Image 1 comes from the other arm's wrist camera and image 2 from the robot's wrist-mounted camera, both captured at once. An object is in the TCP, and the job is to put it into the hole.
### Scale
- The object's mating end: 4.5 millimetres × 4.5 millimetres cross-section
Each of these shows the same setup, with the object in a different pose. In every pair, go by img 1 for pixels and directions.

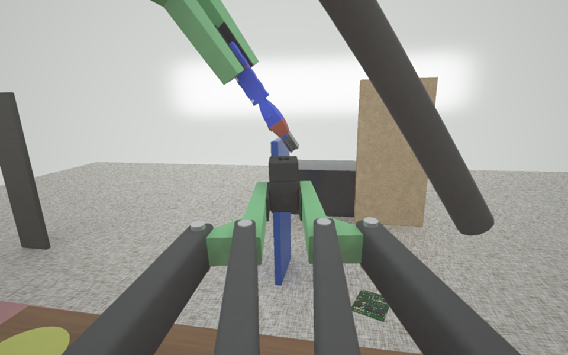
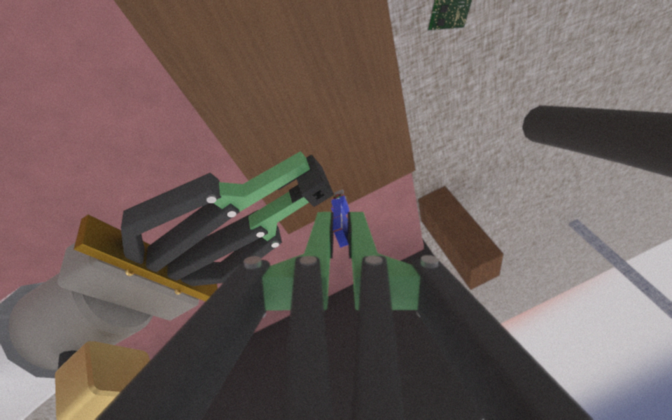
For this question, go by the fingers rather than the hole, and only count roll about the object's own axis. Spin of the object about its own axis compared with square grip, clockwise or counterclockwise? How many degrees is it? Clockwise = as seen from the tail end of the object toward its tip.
counterclockwise, 20 degrees
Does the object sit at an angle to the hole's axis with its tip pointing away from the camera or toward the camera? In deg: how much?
away, 2 degrees
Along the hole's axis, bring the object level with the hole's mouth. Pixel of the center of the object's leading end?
[295, 154]

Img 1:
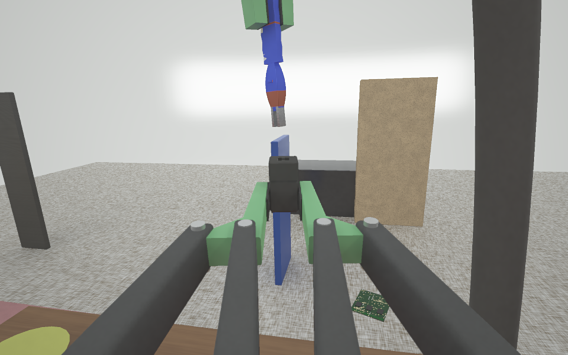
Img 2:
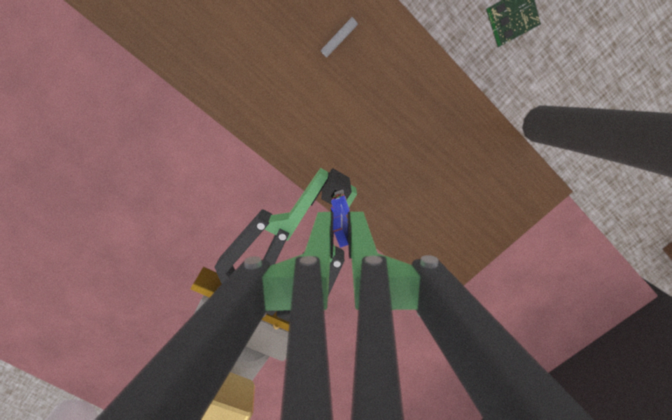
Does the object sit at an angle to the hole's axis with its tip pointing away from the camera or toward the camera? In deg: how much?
toward, 4 degrees
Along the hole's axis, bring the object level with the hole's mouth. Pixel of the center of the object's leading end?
[279, 155]

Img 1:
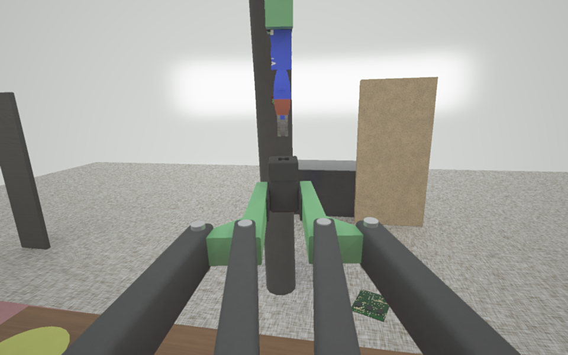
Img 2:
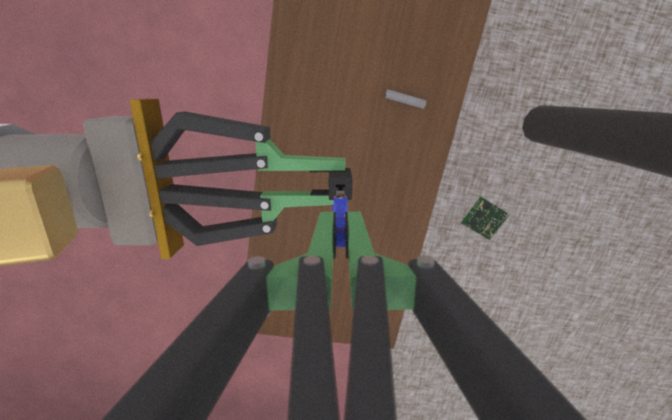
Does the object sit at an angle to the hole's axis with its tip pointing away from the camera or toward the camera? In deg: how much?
0 degrees
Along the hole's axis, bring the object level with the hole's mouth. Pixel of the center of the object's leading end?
[283, 159]
